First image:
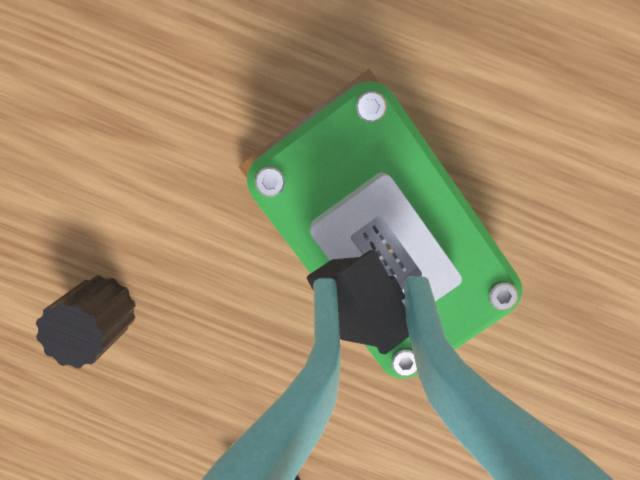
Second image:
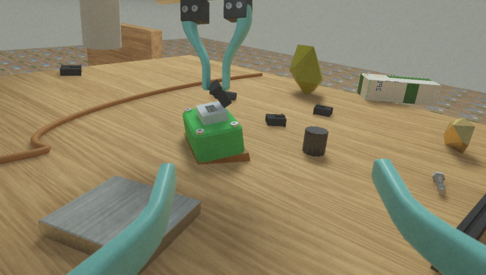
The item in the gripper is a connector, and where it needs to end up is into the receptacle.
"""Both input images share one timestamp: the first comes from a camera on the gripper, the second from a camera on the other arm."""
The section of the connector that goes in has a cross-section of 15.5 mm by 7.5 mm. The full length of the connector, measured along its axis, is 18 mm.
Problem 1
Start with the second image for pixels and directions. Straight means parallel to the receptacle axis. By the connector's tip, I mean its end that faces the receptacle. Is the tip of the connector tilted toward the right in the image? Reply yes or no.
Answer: yes

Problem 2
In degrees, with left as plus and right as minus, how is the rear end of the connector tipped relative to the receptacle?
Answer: +27°

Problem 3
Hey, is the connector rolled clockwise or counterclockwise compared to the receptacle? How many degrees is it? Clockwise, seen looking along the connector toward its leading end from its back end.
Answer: clockwise, 8 degrees

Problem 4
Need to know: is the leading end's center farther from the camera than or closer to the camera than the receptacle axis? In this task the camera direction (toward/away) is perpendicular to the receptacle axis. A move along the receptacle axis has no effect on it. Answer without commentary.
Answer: farther

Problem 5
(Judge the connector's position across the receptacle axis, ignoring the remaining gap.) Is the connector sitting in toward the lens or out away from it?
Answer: out

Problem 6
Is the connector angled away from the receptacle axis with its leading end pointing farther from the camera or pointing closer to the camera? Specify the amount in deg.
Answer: farther, 4 degrees

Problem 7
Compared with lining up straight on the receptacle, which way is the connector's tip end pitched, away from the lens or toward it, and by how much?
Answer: Away from the lens, 4°

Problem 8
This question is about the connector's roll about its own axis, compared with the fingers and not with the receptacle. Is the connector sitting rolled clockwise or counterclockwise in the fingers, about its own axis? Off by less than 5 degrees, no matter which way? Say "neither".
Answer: counterclockwise

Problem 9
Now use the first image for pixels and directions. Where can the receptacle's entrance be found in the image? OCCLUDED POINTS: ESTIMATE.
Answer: [386, 256]

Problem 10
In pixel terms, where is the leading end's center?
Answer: [337, 299]

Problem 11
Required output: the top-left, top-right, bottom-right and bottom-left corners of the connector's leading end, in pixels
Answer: [304, 276], [333, 257], [368, 321], [341, 341]

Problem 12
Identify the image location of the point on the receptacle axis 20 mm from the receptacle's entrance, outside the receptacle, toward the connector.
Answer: [400, 281]

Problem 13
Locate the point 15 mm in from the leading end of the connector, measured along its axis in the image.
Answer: [372, 301]

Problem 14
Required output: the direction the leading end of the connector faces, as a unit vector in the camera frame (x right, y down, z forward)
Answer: [-0.40, 0.07, 0.91]

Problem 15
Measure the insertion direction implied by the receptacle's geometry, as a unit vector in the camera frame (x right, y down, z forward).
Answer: [-0.01, -0.20, 0.98]

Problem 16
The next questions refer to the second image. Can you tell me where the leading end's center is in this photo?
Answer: [226, 102]

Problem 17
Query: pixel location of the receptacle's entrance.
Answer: [211, 108]

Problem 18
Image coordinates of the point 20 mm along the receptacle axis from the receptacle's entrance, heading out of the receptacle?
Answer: [207, 84]

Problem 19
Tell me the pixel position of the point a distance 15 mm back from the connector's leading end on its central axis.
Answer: [216, 88]

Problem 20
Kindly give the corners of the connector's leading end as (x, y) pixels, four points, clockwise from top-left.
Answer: [221, 101], [229, 96], [232, 103], [224, 108]

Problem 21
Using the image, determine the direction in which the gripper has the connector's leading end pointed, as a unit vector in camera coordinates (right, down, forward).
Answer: [0.54, 0.71, 0.45]

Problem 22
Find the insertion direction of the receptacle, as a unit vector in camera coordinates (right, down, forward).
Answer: [0.10, 0.90, 0.42]

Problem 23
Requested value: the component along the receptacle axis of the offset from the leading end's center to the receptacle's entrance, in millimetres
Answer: 2.0 mm

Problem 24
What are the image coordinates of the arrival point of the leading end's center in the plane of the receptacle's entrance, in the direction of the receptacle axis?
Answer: [227, 104]

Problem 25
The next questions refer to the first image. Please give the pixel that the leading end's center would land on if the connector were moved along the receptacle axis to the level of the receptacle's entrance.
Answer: [336, 296]

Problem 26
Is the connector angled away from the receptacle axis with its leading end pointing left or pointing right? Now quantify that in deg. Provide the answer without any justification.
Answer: left, 27 degrees

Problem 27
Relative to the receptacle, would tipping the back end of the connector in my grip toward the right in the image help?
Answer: No

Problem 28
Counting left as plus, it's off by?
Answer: 12.3 mm

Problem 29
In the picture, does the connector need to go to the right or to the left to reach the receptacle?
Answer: It needs to go to the right.
